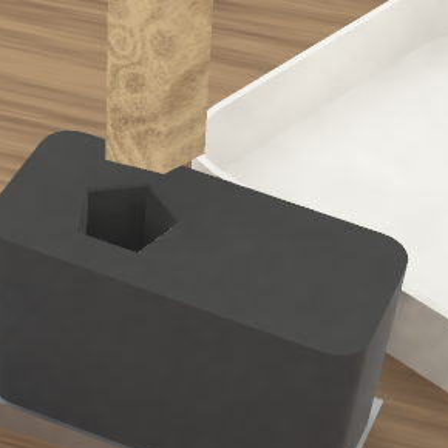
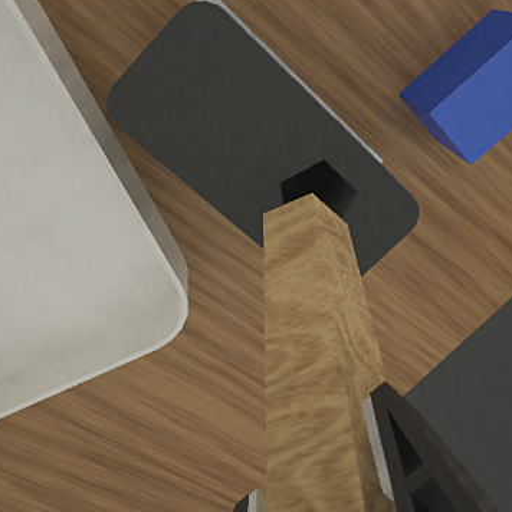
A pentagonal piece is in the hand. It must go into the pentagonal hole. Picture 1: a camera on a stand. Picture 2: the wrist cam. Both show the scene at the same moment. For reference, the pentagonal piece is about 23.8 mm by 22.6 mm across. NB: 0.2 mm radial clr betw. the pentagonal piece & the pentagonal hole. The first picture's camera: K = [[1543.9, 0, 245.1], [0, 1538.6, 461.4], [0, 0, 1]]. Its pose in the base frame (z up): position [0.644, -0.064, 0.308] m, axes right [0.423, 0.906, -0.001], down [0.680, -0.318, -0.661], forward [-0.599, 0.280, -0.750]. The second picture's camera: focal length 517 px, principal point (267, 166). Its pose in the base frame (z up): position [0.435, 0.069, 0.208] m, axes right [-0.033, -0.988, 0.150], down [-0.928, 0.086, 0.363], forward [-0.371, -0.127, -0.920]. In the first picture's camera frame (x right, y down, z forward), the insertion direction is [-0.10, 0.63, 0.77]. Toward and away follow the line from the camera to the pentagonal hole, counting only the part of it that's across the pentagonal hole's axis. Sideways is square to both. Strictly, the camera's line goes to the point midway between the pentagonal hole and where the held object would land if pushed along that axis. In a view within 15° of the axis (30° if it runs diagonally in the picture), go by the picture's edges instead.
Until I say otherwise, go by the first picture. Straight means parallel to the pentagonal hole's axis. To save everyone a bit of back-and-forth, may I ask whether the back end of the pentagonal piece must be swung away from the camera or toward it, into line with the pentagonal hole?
Toward
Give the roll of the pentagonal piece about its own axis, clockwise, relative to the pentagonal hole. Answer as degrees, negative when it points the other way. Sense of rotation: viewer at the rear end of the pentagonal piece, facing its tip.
0.7
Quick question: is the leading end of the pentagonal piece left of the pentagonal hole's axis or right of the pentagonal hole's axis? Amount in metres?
Right, 0.0052 m
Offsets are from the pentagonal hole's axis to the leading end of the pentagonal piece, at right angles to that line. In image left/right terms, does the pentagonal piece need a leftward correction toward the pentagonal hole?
Yes
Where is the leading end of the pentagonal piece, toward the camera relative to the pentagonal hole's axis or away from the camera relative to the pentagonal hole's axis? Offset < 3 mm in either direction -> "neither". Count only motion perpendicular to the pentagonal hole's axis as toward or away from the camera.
Away
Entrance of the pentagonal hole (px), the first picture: (126, 215)
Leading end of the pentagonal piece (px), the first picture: (152, 149)
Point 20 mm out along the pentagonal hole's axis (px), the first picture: (129, 151)
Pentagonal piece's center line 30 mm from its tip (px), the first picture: (156, 28)
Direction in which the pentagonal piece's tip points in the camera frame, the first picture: [-0.07, 0.78, 0.62]
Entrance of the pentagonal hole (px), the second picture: (317, 199)
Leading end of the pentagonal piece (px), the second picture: (302, 230)
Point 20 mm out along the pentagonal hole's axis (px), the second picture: (329, 225)
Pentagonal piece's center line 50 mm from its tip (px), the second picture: (321, 383)
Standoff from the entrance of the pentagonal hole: 0.0169 m
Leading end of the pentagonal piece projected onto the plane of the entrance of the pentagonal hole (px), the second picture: (295, 208)
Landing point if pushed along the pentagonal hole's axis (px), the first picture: (148, 202)
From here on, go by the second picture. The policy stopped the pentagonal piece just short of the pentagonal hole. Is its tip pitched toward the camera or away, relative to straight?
Its tip is pitched toward the camera.
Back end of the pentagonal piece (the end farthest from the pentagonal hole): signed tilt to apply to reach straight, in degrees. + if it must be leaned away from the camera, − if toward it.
-10.4°
